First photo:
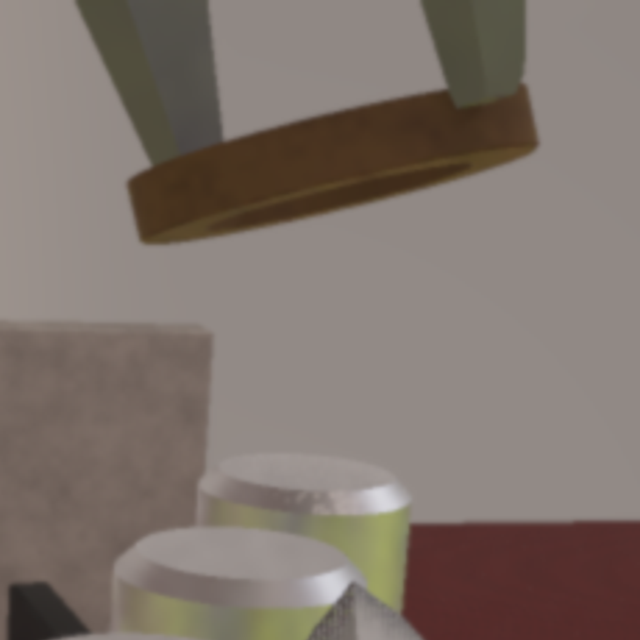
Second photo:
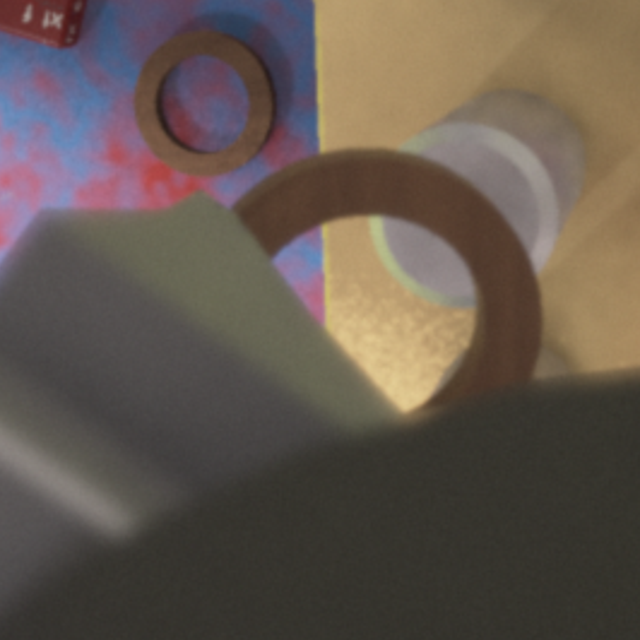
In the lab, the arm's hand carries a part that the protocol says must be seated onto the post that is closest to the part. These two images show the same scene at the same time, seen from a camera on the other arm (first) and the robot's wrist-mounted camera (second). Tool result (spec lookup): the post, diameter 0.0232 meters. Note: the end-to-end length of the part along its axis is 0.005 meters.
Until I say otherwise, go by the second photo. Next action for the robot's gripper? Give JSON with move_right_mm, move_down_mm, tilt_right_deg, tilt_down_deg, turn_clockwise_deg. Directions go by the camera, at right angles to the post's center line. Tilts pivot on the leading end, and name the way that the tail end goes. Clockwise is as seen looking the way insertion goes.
{"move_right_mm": 5.4, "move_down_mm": -4.9, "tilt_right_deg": -18, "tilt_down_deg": -5, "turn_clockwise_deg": 0}
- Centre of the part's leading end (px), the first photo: [338, 197]
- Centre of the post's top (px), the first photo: [241, 552]
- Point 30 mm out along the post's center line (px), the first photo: [264, 216]
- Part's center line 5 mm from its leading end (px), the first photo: [326, 141]
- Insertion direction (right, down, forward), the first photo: [-0.06, 0.95, 0.29]
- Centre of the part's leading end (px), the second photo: [359, 315]
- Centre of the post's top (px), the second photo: [459, 219]
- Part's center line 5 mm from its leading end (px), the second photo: [364, 331]
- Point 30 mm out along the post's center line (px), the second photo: [415, 269]
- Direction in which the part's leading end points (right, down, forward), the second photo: [0.00, -0.32, 0.95]
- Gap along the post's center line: 31.8 mm
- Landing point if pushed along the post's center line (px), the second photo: [414, 256]
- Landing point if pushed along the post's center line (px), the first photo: [310, 547]
